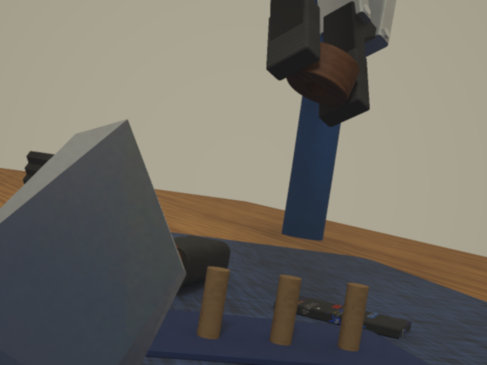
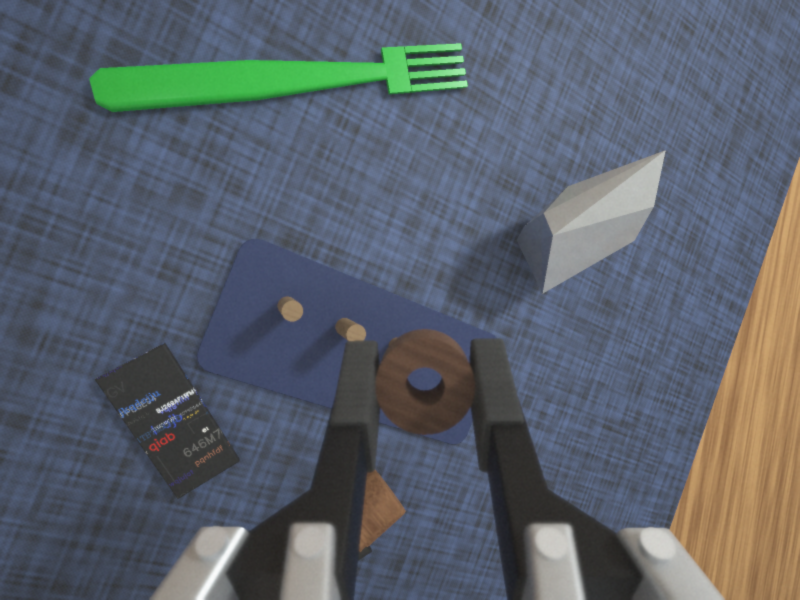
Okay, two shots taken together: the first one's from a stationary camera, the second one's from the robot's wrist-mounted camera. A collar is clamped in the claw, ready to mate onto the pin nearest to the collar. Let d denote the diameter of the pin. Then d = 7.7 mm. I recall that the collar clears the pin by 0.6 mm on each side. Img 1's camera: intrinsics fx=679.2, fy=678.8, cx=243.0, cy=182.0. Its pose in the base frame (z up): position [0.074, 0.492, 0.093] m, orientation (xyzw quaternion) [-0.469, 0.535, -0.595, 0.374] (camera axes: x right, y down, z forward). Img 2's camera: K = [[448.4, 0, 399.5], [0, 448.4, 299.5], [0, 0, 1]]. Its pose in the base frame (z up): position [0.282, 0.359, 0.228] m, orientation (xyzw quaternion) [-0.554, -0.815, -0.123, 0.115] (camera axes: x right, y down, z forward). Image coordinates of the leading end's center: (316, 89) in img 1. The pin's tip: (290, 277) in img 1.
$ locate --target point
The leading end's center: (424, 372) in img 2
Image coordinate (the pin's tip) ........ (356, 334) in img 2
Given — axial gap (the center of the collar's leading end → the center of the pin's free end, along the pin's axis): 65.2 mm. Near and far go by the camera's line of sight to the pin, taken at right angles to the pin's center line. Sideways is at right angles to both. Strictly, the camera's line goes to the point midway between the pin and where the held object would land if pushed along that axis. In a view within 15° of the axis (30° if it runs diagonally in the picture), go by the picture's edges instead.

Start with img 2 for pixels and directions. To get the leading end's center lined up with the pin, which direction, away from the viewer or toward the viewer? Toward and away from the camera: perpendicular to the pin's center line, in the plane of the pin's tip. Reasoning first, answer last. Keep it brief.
Img 2: leading end at (424, 372), pin at (356, 334)
Img 1: leading end at (316, 89), pin at (290, 277)
Let g be the gap along the axis, d the offset away from img 2's camera, and s the offset downward in img 2
s ≈ -0.9 mm
In img 2 it looks 19.6 mm out along the axis: 0.27 g + 0.96 d + 0.01 s = 19.6
In img 1 it looks 64.4 mm out along the axis: 0.99 g - 0.03 d + 0.14 s = 64.4
Solving: g = 65.2 mm, d = 2.1 mm
Final answer: Toward
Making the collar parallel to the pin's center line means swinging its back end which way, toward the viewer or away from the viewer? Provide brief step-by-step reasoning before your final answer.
Leading end at (424, 372)
10 mm back along its center line: (424, 384)
If it were straight, that would be at (440, 382)
The difference has a component of 11.3 px toward the viewer
At about 3.92 px/mm, that's 11.3 / 3.92 = 2.9 mm
Its back end leans asin(2.9 / 10) = 17° that way, so its leading end points away from the viewer
Final answer: Away
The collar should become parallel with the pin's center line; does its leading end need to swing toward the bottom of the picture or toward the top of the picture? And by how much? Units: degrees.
13° down
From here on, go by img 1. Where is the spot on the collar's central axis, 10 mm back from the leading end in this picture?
(327, 64)
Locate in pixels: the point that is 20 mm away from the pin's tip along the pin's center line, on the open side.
(299, 220)
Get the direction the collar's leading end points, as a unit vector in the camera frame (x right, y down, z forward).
[-0.41, 0.88, -0.24]
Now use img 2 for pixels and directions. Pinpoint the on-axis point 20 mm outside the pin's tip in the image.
(369, 342)
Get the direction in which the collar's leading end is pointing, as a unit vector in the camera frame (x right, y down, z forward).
[0.05, -0.11, 0.99]
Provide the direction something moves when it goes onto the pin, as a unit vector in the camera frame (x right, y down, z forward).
[-0.32, -0.07, 0.94]
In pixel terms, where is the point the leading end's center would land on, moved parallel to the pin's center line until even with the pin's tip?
(361, 334)
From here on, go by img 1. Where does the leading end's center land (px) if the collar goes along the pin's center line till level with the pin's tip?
(285, 276)
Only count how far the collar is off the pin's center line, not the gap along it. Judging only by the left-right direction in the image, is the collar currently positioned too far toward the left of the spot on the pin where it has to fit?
Yes
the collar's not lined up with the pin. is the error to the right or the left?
to the left
